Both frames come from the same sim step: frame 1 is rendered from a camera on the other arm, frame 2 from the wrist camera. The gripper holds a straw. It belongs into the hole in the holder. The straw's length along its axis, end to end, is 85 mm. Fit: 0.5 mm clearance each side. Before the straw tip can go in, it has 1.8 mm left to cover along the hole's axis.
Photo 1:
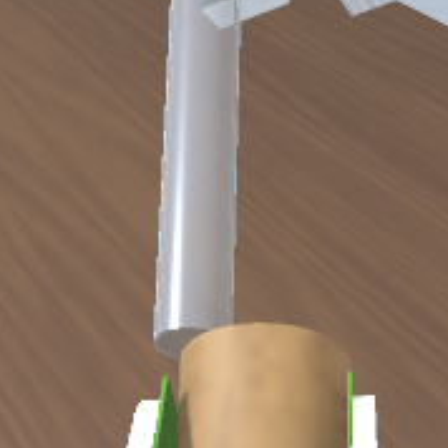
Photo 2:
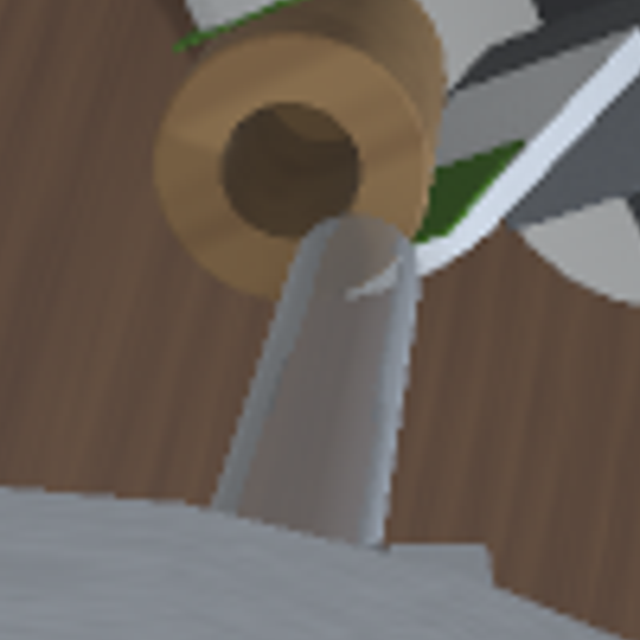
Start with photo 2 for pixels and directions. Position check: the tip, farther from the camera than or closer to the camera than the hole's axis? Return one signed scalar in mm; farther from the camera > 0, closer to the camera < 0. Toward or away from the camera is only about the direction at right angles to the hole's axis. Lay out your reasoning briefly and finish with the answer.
Photo 2: tip at (356, 275), hole at (290, 171)
Photo 1: tip at (193, 344), hole at (266, 359)
Let g be the gap along the axis, d the offset away from photo 2's camera, and s the offset to the right in photo 2
s ≈ 7.4 mm
In photo 2 it looks 5.7 mm out along the axis: 0.29 g + 0.95 d - 0.08 s = 5.7
In photo 1 it looks 1.7 mm out along the axis: 0.9 g - 0.33 d + 0.27 s = 1.7
Solving: g = 1.9 mm, d = 6.0 mm
Answer: 6.0
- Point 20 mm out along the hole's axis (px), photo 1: (268, 227)
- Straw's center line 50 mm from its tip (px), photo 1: (204, 34)
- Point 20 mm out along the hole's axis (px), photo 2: (258, 250)
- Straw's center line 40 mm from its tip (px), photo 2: (304, 489)
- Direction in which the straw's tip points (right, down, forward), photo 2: [0.04, -0.37, 0.93]
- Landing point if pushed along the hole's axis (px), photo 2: (358, 268)
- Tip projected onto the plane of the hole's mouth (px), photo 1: (192, 357)
